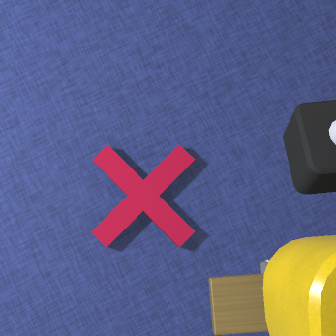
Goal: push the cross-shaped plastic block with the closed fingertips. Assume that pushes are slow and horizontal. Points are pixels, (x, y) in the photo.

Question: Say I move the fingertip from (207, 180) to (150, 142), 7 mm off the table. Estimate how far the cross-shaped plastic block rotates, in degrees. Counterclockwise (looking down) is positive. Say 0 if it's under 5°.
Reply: 40
